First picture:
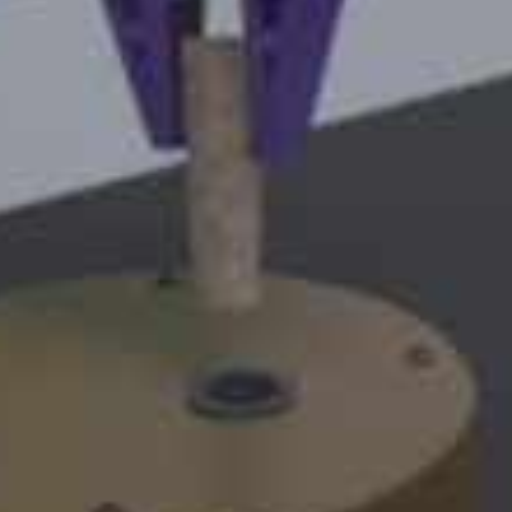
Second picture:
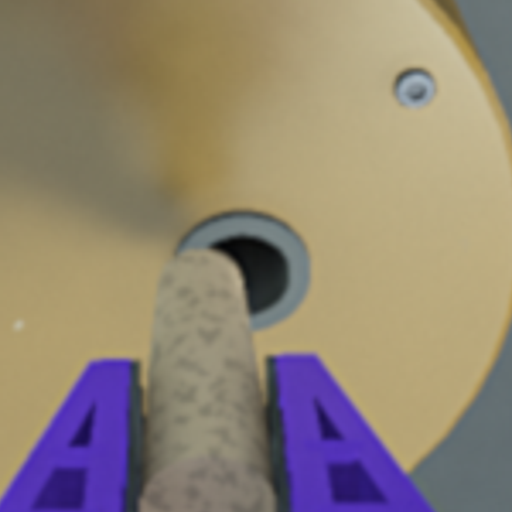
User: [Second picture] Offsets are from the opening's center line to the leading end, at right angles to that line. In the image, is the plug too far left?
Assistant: Yes
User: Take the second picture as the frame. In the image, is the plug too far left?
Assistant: Yes
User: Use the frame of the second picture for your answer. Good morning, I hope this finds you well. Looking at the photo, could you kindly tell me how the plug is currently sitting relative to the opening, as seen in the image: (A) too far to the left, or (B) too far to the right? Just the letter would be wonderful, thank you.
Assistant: A
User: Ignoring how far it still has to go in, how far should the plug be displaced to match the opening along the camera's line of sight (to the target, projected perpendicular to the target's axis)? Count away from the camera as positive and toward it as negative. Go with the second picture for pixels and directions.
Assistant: +7 mm
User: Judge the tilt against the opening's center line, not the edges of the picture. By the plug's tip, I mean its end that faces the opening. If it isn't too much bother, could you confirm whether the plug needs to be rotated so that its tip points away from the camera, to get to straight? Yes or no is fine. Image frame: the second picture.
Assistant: No
